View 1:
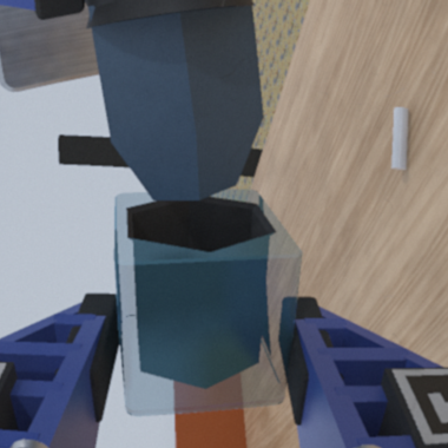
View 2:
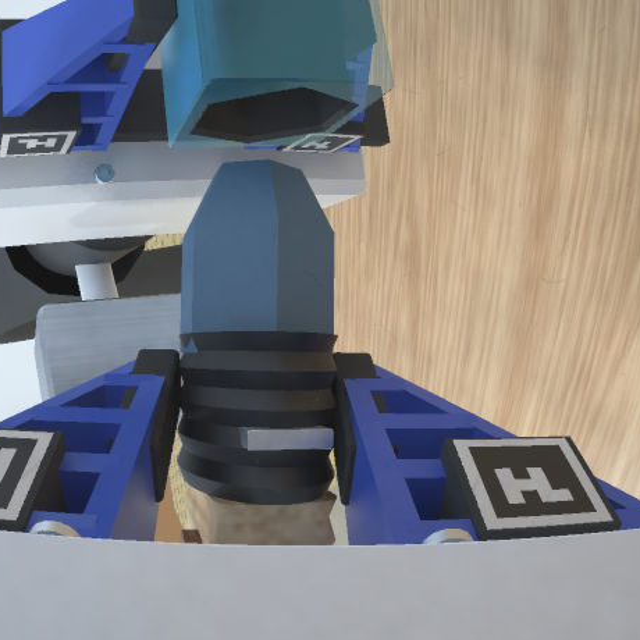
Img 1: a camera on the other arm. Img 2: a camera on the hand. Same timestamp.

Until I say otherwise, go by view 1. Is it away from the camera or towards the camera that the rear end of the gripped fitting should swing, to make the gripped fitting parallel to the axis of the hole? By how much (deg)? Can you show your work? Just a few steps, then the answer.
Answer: Tip at [191, 186]
20 mm back along its center line: [174, 65]
If it were straight, that would be at [192, 64]
The difference has a component of 0.0 px towards the camera
At about 0.56 px/mm, that's 0.0 / 0.56 = 0.0 mm
Its rear end leans asin(0.0 / 20) = 0° that way
Answer: 0°
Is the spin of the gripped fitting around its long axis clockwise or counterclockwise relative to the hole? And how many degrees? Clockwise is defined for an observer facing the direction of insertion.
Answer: counterclockwise, 2°
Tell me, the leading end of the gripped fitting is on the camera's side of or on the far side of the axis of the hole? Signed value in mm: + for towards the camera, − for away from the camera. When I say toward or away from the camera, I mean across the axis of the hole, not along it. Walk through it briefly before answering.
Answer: View 1: tip at [191, 186], hole at [197, 218]
View 2: tip at [257, 172], hole at [272, 118]
Let g be the gap along the axis, d the offset away from view 1's camera, and s the offset to the right in view 1
s ≈ -1.2 mm
In view 1 it looks 5.4 mm out along the axis: 0.93 g + 0.36 d = 5.4
In view 2 it looks 8.9 mm out along the axis: 0.95 g - 0.27 d + 0.14 s = 8.9
Solving: g = 8.0 mm, d = -5.6 mm
Answer: 5.6
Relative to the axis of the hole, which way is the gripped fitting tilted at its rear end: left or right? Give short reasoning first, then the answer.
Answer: Tip at [191, 186]
20 mm back along its center line: [174, 65]
If it were straight, that would be at [192, 64]
The difference has a component of 18.4 px left
At about 6.5 px/mm, that's 18.4 / 6.5 = 2.8 mm
Its rear end leans asin(2.8 / 20) = 8° that way, so its tip points right
Answer: left
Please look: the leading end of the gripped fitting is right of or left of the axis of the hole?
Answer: left
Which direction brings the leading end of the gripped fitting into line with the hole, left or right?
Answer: right
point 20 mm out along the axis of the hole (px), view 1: [199, 108]
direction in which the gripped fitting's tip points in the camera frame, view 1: [0.12, 0.86, 0.49]
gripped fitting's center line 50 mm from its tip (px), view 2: [251, 467]
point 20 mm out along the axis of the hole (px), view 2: [286, 235]
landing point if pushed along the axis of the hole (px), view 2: [251, 128]
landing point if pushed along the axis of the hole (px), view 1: [190, 230]
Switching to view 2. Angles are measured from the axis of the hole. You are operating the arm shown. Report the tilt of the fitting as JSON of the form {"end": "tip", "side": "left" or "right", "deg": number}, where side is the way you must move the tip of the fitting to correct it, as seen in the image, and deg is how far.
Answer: {"end": "tip", "side": "left", "deg": 7}
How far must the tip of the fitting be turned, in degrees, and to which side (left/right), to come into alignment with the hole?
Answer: 7 degrees, left
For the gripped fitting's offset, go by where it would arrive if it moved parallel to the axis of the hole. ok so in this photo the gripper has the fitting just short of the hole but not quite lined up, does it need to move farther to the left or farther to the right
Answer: farther to the right
